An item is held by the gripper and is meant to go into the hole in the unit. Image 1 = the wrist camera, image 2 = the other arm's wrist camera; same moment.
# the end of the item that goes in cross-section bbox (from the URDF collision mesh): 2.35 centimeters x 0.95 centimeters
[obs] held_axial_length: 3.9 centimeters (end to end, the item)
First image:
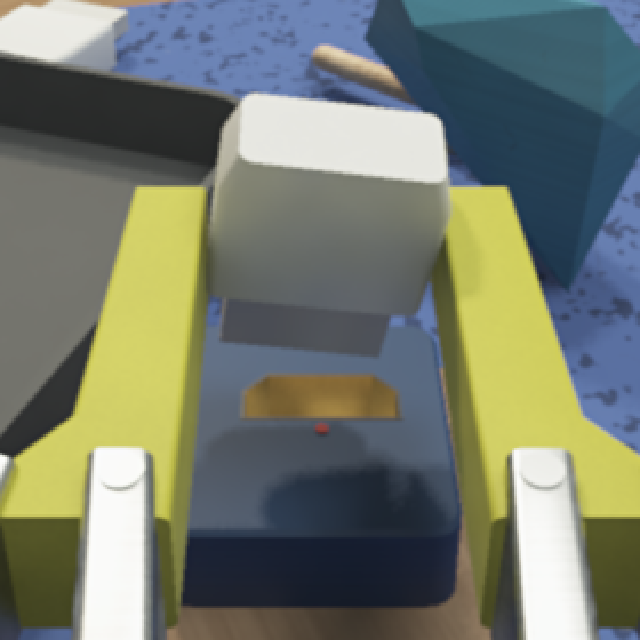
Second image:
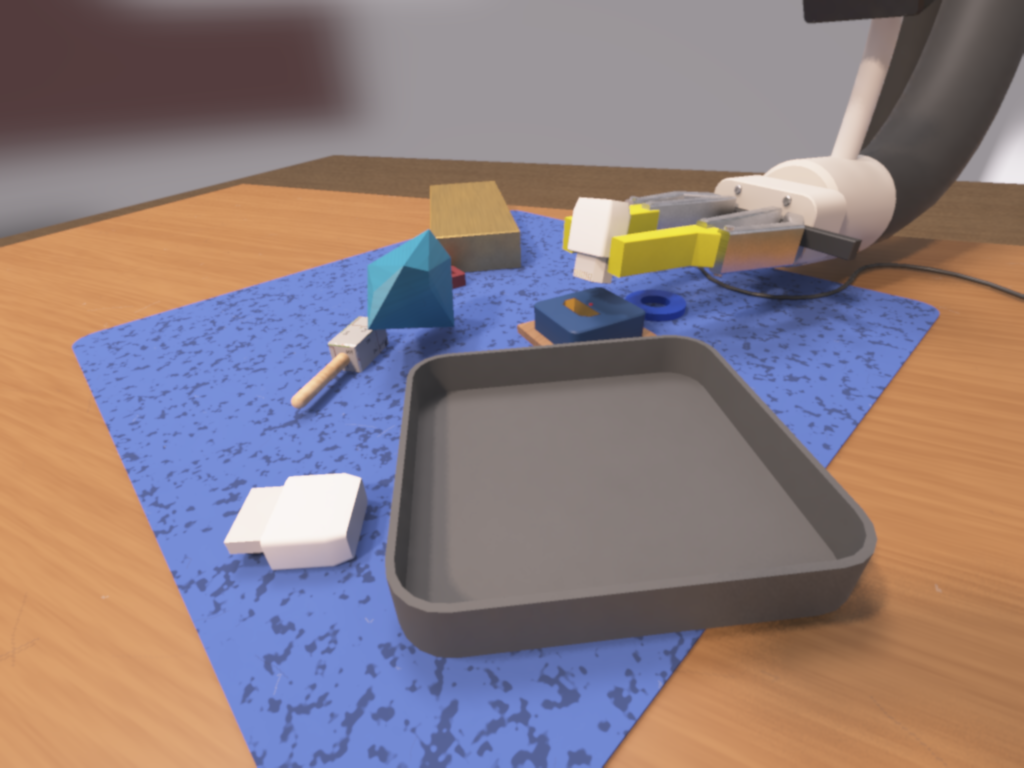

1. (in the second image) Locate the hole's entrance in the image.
[579, 307]

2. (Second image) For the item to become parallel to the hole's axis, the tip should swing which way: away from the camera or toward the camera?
Away

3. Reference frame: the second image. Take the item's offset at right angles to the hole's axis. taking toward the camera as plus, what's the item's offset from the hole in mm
+0.7 mm

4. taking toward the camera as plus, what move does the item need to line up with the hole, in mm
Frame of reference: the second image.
-0.7 mm

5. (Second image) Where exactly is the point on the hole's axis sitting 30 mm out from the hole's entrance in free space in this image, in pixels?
[581, 253]

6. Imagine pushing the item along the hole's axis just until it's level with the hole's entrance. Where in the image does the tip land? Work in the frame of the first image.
[299, 411]

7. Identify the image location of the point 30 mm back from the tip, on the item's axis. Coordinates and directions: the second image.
[600, 219]

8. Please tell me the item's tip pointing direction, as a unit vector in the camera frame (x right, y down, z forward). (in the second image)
[-0.12, 0.93, 0.34]

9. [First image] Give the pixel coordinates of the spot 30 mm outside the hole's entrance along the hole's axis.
[322, 237]

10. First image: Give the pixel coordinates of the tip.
[299, 325]

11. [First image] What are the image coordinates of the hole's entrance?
[320, 396]

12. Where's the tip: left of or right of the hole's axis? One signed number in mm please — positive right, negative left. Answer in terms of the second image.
4.8

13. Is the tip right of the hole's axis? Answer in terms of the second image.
Yes

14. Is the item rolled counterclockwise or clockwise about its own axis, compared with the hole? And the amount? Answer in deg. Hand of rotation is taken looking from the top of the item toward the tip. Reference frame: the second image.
0 deg

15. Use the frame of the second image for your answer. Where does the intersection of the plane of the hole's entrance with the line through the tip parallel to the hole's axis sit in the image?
[587, 308]

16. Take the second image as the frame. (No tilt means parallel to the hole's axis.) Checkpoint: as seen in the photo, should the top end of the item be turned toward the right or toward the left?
left

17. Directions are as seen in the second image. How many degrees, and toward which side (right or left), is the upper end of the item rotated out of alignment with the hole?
7° to the right

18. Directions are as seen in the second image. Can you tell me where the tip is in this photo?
[589, 279]

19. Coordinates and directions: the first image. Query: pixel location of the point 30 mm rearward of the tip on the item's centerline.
[331, 185]

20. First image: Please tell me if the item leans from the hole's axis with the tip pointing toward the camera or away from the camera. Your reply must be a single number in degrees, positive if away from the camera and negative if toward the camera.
14

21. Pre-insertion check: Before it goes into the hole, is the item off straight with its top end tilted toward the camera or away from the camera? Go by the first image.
Its top end is tilted 14° toward the camera.
